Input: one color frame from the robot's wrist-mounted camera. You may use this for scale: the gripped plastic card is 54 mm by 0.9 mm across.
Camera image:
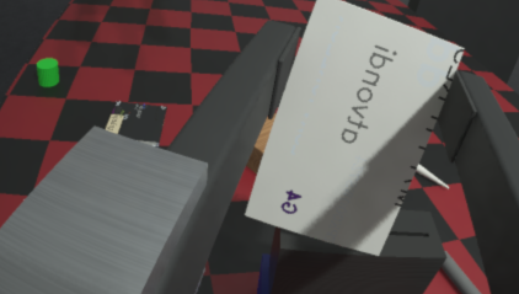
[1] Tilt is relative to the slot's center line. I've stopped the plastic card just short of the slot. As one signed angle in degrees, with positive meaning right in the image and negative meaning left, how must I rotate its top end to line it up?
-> -2°
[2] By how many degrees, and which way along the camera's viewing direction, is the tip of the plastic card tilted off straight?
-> 19° toward the camera
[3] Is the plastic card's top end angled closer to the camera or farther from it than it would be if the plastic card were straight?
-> It's angled farther from the camera.
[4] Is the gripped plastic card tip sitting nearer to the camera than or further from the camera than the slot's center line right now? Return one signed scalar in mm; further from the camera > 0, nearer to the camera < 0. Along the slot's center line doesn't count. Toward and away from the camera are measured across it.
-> -16.0
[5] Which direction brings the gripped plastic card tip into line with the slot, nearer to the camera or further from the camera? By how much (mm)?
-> 16.0 mm further
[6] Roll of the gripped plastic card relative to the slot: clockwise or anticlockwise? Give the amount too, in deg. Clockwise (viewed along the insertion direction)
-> 9 deg clockwise
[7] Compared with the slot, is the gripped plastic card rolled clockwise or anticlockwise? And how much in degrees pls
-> 9 deg clockwise
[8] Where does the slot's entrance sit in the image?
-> (368, 231)
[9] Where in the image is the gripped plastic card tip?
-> (312, 237)
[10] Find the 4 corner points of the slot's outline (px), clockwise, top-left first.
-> (303, 223), (427, 233), (429, 236), (303, 227)
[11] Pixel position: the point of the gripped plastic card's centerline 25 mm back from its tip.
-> (333, 181)
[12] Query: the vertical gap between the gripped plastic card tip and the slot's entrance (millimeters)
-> 2.7
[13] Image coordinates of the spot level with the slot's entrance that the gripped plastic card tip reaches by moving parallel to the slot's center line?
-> (311, 241)
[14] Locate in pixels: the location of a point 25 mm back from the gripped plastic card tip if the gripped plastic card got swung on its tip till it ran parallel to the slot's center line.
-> (326, 191)
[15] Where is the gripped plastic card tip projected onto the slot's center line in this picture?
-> (370, 227)
